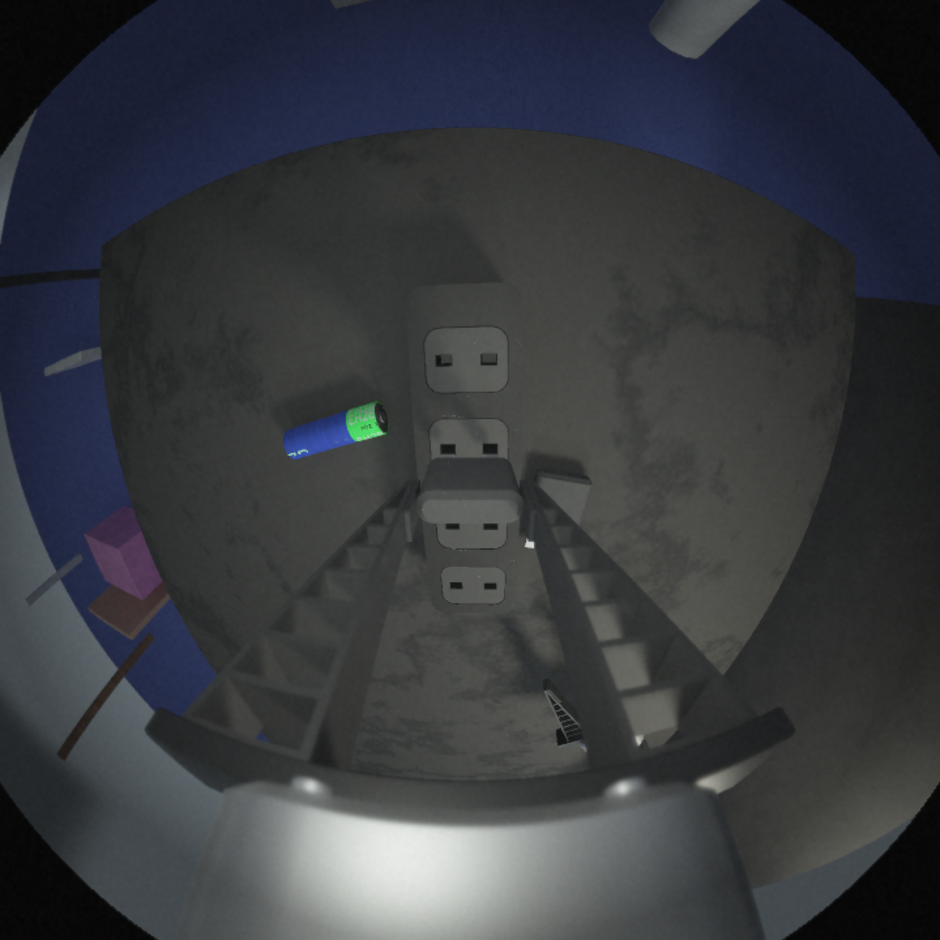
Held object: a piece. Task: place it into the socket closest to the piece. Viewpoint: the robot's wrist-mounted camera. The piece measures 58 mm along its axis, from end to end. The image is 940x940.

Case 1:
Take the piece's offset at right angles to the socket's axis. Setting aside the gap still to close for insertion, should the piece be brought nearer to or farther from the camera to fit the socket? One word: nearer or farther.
nearer
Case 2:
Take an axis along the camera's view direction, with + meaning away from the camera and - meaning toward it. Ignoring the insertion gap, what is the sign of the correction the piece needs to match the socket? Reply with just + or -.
-
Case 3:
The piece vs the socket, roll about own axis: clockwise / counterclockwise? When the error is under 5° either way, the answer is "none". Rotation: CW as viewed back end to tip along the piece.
none
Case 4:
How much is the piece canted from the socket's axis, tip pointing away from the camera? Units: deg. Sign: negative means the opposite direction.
2.4
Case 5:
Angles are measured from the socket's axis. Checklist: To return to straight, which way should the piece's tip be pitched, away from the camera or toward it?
The tip should be pitched 2.4° toward the camera.
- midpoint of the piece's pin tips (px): [469, 457]
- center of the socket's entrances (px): [468, 449]
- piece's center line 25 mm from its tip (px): [469, 475]
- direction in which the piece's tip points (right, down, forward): [0.00, -0.35, 0.94]
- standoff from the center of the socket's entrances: 6.9 mm
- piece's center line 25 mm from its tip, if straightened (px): [466, 477]
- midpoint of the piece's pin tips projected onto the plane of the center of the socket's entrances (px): [470, 452]
